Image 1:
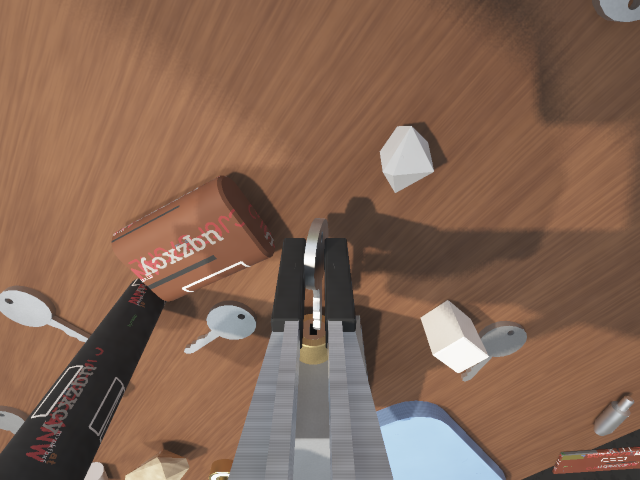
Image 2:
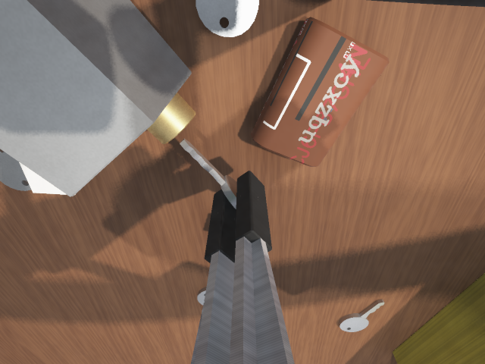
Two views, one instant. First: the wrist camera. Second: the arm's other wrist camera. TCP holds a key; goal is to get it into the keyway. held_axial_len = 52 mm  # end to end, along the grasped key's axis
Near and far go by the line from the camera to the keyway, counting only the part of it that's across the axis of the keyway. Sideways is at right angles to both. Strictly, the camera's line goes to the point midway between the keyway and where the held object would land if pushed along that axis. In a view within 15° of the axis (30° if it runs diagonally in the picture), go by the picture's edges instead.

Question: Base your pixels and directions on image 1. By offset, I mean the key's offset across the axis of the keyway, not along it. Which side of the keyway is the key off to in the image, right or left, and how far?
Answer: Right, 1.8 mm
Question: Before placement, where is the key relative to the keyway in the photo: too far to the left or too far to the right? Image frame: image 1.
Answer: It's too far to the right.
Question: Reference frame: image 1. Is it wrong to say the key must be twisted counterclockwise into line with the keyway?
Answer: No
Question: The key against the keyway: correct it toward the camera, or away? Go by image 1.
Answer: away
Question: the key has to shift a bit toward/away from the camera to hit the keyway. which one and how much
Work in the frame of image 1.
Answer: away, 3.1 mm
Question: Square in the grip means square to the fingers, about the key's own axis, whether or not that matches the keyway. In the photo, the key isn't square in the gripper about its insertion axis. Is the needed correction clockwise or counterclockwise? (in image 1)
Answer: Counterclockwise
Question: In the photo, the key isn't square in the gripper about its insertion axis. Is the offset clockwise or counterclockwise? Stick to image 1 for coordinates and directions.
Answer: Clockwise
